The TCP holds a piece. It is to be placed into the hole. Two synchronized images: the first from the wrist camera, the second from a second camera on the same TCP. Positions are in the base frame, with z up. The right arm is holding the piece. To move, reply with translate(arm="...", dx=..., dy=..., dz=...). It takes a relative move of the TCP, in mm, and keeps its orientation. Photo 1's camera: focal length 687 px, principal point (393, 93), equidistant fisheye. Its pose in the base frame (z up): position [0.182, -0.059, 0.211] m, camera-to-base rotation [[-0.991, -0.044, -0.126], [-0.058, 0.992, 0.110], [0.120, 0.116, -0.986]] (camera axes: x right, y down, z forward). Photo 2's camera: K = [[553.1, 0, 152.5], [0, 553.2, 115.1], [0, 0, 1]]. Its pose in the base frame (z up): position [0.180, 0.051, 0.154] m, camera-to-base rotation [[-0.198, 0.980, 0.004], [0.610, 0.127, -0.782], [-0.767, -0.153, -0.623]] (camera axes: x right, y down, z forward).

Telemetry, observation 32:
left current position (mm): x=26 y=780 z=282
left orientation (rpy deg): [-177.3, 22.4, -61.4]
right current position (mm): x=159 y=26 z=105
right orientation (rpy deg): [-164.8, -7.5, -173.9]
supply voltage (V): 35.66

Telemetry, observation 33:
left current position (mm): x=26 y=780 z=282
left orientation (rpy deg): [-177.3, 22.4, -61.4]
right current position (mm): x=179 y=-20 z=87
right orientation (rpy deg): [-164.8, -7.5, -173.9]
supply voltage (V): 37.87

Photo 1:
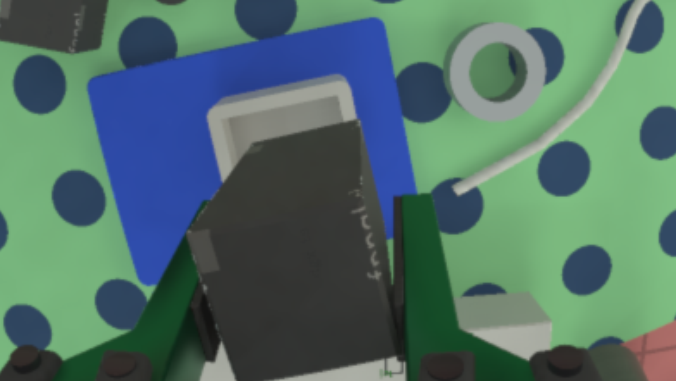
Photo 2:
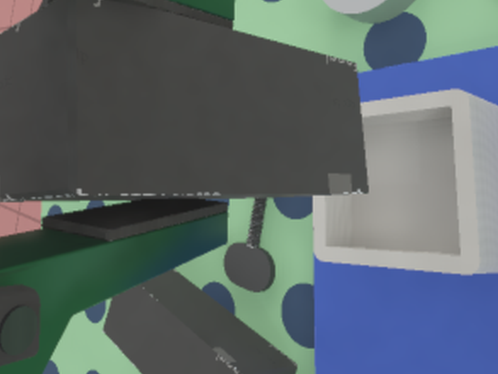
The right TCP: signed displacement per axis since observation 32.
x=20 y=-46 z=-18

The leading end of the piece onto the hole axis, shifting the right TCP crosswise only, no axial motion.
translate(arm="right", dx=7, dy=3, dz=0)

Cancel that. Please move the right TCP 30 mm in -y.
translate(arm="right", dx=0, dy=-30, dz=0)
